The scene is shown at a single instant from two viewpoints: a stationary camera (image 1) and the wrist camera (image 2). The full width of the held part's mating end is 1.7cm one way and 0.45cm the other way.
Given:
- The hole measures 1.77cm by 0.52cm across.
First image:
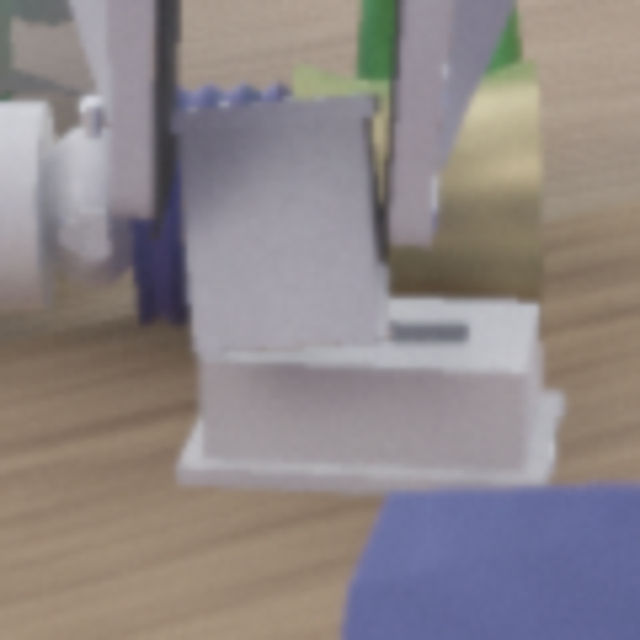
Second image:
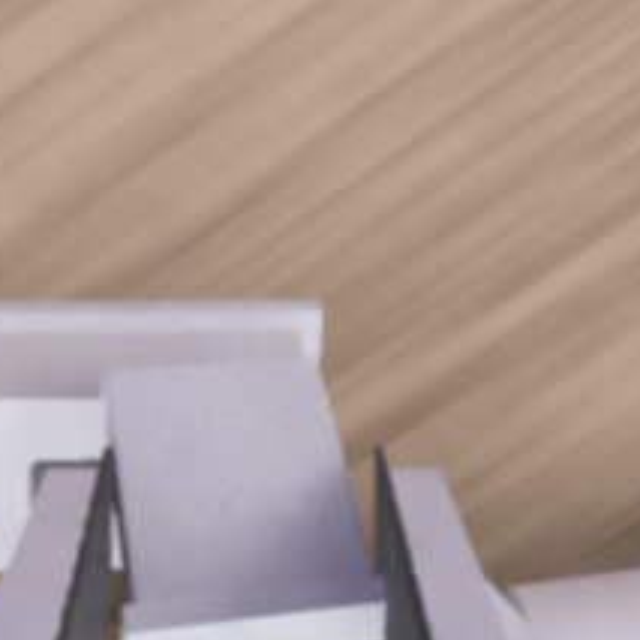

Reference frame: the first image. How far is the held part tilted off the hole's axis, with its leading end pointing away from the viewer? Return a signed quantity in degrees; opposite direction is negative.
-17

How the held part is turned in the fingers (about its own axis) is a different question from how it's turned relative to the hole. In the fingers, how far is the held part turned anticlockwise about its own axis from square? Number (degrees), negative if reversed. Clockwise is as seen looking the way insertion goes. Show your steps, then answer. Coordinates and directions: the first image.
Across its leading end, its midline runs from [199, 353] to [388, 340]
Square in the fingers, that would run from [197, 354] to [389, 339]
So it's rolled about 6° clockwise
So: -6

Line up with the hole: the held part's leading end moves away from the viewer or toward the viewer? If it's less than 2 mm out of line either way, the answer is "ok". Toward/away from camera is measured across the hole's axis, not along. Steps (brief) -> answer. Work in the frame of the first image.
The first image: leading end at [293, 346], hole at [372, 331]
The second image: leading end at [208, 378], hole at [135, 484]
Let g be the gap along the axis, d the offset away from the first image's camera, and s the offset to the right in the first image
s ≈ -7.2 mm
In the first image it looks -1.3 mm out along the axis: 0.93 g + 0.37 d = -1.3
In the second image it looks -7.5 mm out along the axis: 0.62 g + 0.78 d + 0.07 s = -7.5
Solving: g = 3.2 mm, d = -11.5 mm
So: Away

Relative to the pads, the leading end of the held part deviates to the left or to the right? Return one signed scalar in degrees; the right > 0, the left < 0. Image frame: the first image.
11

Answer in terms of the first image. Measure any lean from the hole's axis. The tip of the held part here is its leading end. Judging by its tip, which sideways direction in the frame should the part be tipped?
Left

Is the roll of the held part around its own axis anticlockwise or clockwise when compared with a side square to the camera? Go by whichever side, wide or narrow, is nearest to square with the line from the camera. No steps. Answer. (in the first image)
Clockwise

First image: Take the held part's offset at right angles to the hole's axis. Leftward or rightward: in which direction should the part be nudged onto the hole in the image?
Rightward

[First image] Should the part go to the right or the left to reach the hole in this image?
The right

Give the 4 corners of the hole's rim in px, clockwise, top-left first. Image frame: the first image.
[282, 317], [472, 324], [466, 345], [272, 338]

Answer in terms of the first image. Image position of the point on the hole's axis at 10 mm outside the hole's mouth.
[370, 228]

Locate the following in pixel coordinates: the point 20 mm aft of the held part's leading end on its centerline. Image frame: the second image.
[255, 615]

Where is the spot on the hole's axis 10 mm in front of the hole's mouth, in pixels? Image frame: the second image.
[138, 570]

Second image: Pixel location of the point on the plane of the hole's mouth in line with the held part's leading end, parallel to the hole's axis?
[205, 354]

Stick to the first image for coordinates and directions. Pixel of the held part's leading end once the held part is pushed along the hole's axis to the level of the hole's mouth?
[294, 381]

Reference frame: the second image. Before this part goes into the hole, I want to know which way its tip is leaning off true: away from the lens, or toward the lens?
Toward the lens
